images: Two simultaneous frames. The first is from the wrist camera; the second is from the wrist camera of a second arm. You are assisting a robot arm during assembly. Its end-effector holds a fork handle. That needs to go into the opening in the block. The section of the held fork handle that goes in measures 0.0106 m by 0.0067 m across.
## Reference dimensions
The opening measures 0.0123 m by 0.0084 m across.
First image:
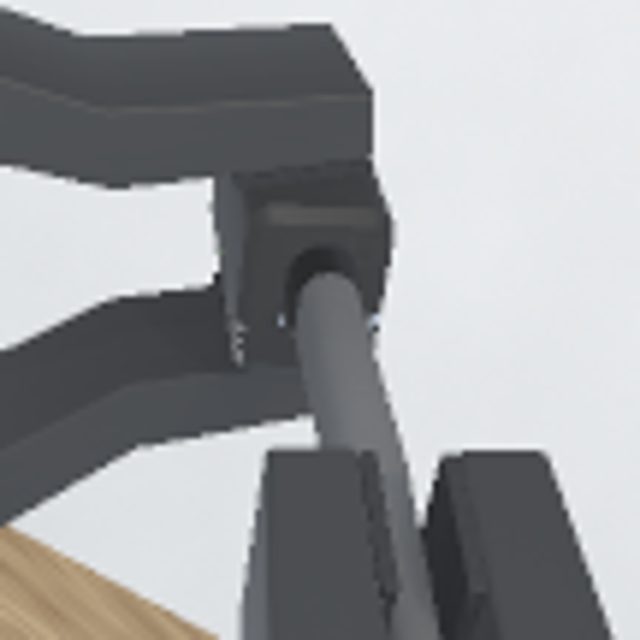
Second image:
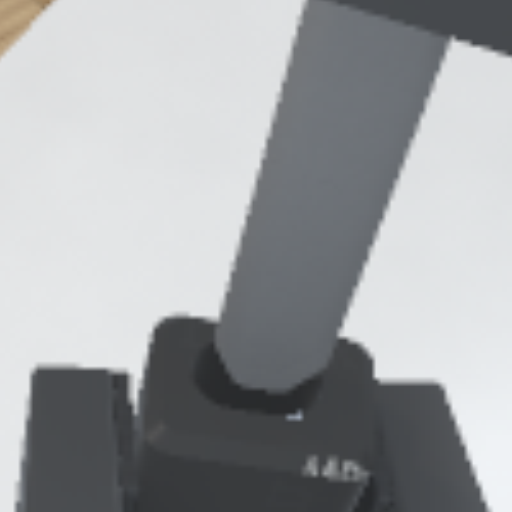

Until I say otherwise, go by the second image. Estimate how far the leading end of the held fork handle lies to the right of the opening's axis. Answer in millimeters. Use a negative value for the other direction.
0.4
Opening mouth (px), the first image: (320, 293)
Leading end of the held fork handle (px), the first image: (321, 298)
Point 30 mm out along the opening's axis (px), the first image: (355, 436)
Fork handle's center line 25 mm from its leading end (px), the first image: (351, 415)
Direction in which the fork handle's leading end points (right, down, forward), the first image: [-0.02, -0.61, 0.79]
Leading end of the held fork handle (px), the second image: (263, 373)
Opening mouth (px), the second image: (256, 377)
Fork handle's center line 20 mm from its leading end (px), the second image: (313, 216)
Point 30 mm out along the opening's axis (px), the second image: (337, 126)
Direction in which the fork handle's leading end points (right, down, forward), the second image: [-0.05, 0.56, 0.83]
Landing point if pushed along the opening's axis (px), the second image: (262, 376)
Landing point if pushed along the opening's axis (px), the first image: (321, 296)
